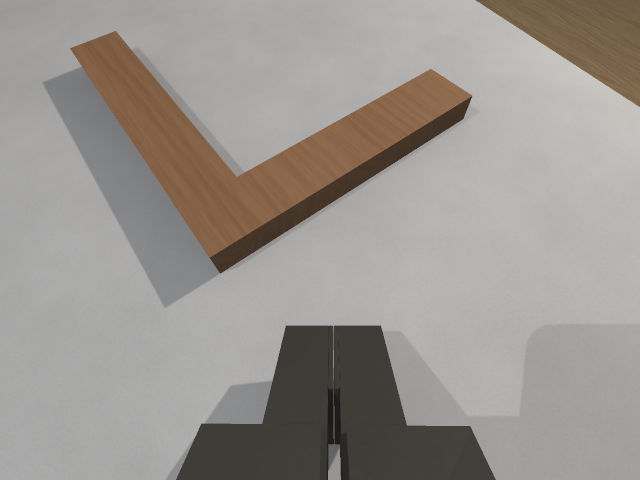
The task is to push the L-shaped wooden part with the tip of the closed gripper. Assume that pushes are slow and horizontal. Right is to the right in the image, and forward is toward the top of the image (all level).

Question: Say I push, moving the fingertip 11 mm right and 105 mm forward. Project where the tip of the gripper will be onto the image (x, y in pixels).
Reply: (352, 115)

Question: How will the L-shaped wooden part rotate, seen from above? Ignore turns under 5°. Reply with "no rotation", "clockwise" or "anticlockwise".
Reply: anticlockwise
